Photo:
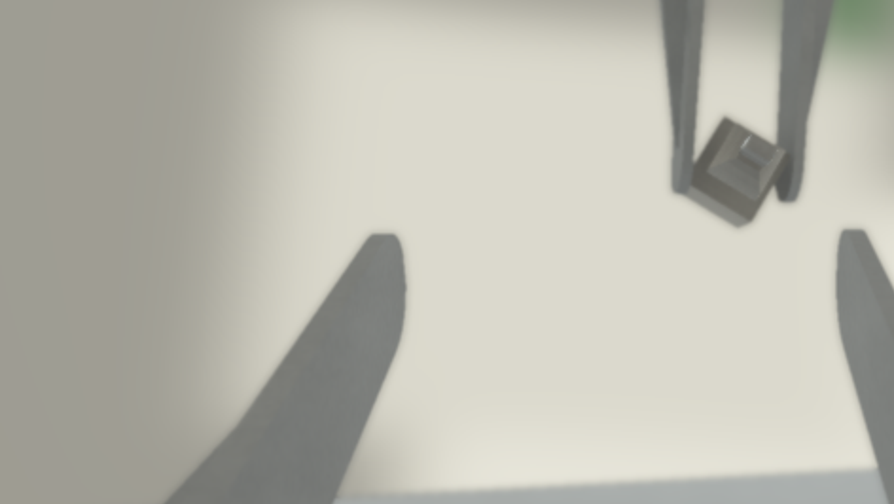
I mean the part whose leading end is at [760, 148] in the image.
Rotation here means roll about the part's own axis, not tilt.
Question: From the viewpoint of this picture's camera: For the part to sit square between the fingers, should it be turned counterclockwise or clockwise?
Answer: Counterclockwise
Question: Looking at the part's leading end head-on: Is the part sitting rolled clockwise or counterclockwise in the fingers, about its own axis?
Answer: Clockwise
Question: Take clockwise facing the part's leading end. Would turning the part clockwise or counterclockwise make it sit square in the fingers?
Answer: Counterclockwise
